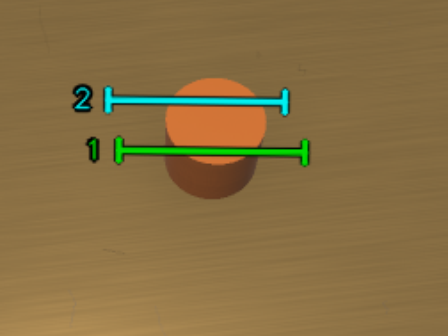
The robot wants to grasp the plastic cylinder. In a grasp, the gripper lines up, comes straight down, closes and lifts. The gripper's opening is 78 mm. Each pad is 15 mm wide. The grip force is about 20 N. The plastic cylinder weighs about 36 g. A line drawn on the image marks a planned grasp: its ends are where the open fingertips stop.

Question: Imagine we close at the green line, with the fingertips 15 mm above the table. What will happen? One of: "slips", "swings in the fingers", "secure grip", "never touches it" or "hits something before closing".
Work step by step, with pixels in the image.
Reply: Open fingertips: (118, 150) and (304, 152)
Way in: clear.
The fingers overlap it by 17 mm from their tips.
Width at the pads: 39 mm
Once gripped, the pads press on it head-on.
Weight: about 36 g
Center of mass: (213, 139), 5 mm horizontally from the middle of where it's gripped
The pads can hold that.
Answer: secure grip
